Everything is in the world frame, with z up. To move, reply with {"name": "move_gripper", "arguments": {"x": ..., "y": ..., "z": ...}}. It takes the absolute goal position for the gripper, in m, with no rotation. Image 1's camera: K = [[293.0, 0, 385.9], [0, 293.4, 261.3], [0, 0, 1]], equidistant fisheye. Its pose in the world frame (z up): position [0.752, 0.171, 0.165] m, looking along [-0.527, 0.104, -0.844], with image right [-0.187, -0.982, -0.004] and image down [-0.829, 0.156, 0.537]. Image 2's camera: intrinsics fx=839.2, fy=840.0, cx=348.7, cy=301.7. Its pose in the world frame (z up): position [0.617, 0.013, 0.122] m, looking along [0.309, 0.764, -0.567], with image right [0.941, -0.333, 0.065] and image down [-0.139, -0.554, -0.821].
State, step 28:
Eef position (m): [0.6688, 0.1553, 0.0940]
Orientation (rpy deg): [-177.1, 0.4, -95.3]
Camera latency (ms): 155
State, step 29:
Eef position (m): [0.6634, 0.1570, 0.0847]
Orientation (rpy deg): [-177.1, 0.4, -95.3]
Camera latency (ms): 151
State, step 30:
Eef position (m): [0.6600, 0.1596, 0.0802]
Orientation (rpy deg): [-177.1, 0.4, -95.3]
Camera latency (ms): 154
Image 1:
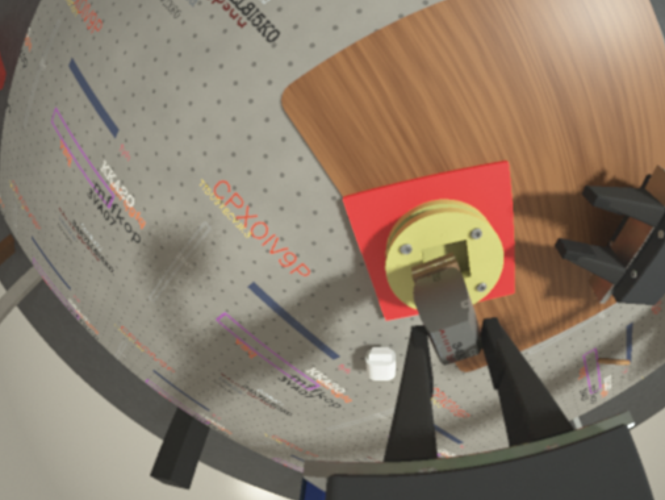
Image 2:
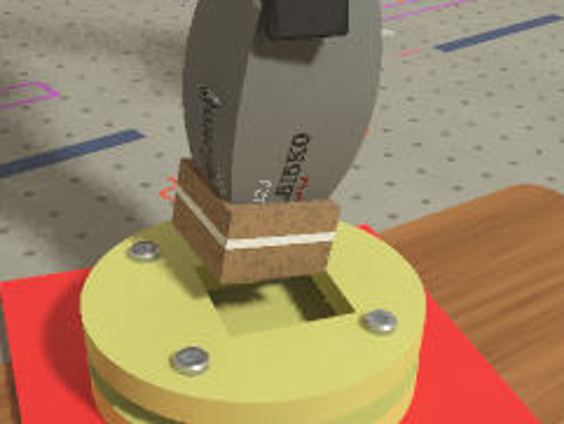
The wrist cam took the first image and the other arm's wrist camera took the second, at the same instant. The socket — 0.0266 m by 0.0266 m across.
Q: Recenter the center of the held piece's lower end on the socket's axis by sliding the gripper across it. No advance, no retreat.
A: {"name": "move_gripper", "arguments": {"x": 0.6639, "y": 0.1533, "z": 0.0802}}
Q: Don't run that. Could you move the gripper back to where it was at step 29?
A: {"name": "move_gripper", "arguments": {"x": 0.6634, "y": 0.1570, "z": 0.0847}}
